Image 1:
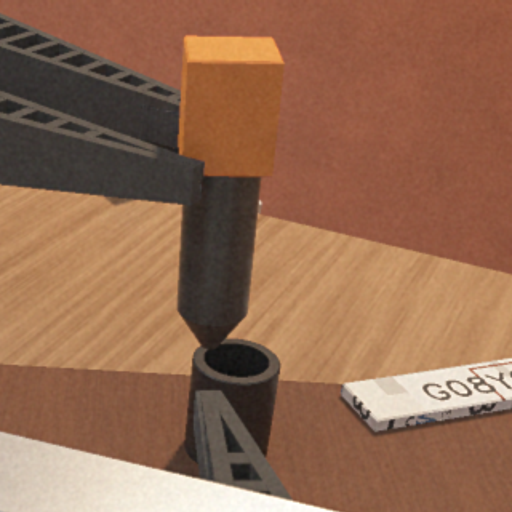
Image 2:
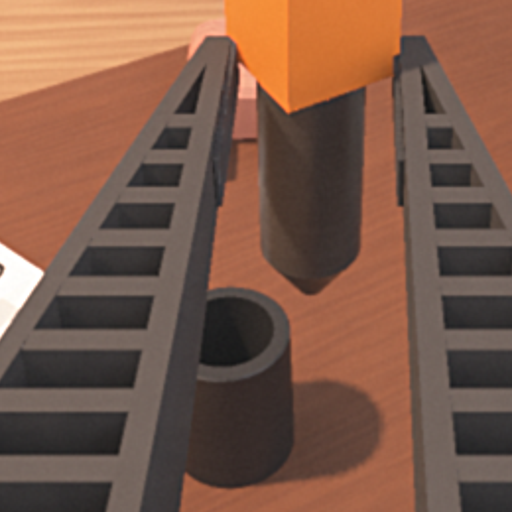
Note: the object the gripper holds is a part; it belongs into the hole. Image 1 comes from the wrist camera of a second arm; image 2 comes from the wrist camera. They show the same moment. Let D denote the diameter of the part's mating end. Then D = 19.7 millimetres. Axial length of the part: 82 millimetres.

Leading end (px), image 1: x=209, y=345
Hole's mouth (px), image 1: x=236, y=359
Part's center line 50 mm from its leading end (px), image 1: x=222, y=176
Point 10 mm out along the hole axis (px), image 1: x=240, y=330
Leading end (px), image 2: x=310, y=287
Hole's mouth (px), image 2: x=225, y=330
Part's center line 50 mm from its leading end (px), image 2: x=311, y=82
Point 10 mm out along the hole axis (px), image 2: x=223, y=295
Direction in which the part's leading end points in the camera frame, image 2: [-0.02, 0.84, 0.54]
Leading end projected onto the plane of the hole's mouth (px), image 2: x=311, y=334
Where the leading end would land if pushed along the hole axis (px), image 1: x=205, y=384
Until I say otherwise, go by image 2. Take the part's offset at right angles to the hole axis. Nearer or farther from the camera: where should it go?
farther
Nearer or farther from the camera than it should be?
nearer
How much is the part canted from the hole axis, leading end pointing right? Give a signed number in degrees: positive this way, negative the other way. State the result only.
-1
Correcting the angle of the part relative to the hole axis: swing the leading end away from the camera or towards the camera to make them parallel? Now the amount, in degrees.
Towards, 1 degree
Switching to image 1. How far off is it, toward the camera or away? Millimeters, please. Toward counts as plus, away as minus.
+16 mm
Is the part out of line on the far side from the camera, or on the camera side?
On the camera side, 16 mm.
